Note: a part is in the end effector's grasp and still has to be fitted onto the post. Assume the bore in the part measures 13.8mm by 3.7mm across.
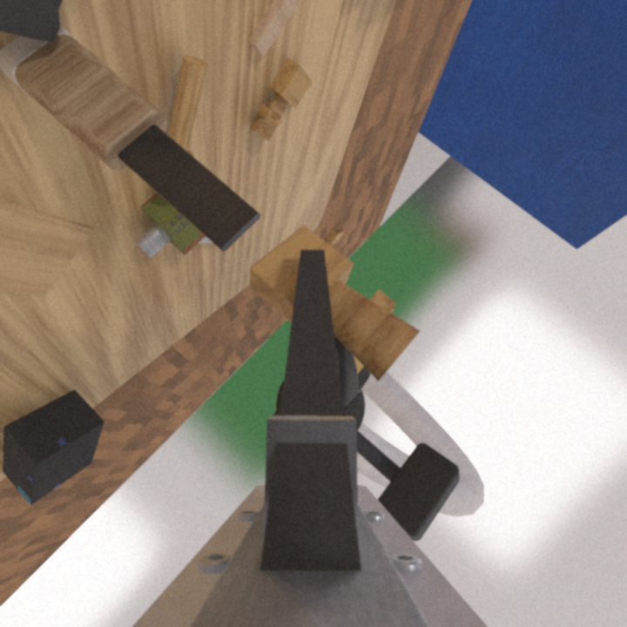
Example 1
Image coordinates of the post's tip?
(241, 232)
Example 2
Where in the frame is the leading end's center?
(276, 255)
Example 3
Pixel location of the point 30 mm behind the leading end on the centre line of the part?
(375, 335)
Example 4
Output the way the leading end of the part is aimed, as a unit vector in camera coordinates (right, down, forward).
[-0.75, -0.62, 0.22]
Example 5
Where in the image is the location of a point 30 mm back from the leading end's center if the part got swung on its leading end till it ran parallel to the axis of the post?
(372, 339)
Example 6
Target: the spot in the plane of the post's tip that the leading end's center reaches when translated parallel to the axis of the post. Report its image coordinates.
(245, 228)
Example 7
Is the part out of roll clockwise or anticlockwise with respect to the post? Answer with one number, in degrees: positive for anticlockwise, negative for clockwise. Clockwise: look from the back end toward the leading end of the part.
-16.0
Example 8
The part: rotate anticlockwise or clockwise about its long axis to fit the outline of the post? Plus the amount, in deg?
Anticlockwise, 16.0°
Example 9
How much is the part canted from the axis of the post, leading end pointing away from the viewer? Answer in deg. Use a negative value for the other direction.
2.6
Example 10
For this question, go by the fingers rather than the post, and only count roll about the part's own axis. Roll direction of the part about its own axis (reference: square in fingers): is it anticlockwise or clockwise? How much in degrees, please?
Clockwise, 16.0°
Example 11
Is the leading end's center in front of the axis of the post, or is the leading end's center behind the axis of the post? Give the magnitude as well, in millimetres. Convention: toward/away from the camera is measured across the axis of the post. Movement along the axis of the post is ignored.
Behind, 0.6 mm
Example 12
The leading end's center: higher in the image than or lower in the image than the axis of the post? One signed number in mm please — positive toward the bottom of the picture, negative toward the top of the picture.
-1.4
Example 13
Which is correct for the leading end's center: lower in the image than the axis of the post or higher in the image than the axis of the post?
Higher
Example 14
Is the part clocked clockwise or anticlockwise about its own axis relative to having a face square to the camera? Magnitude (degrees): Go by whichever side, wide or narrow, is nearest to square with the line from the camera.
Clockwise, 30.8°
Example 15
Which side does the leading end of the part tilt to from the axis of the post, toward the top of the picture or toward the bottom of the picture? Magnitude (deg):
Down, 1.8°
